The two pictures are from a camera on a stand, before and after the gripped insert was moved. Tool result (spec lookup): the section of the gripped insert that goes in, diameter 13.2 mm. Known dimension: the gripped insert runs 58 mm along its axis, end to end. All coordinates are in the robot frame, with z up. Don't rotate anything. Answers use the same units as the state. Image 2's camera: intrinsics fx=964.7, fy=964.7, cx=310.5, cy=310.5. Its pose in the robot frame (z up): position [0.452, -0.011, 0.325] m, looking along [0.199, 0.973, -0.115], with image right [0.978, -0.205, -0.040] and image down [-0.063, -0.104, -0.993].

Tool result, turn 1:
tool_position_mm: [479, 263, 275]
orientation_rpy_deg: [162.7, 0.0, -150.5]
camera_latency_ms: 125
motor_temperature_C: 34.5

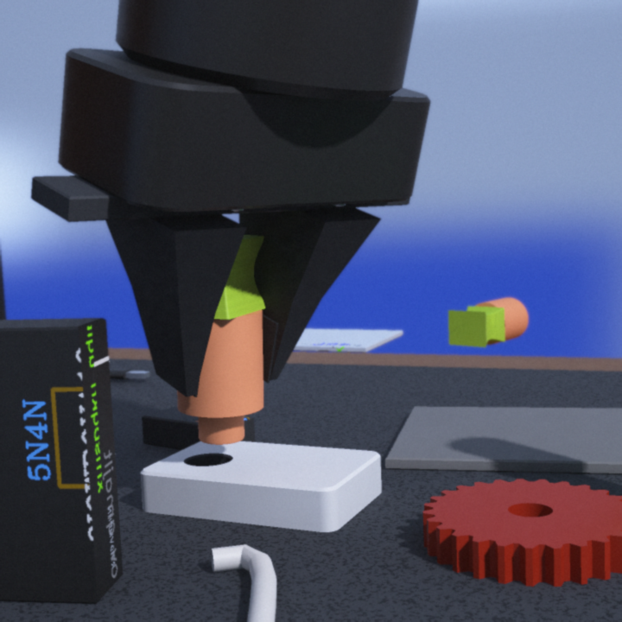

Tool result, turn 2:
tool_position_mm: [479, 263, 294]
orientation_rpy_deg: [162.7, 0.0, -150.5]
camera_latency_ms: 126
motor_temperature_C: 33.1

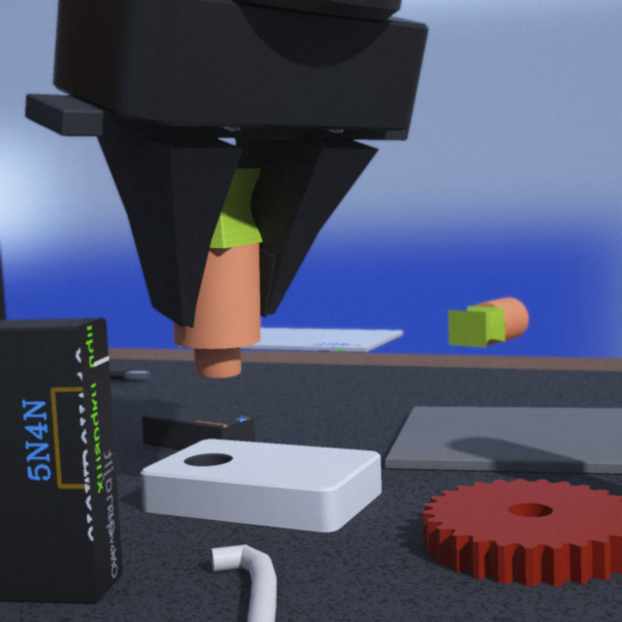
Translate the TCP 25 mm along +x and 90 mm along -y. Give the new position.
[504, 173, 294]

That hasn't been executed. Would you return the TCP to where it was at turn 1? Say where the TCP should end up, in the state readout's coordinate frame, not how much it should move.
[479, 263, 275]

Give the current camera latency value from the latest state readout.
126 ms
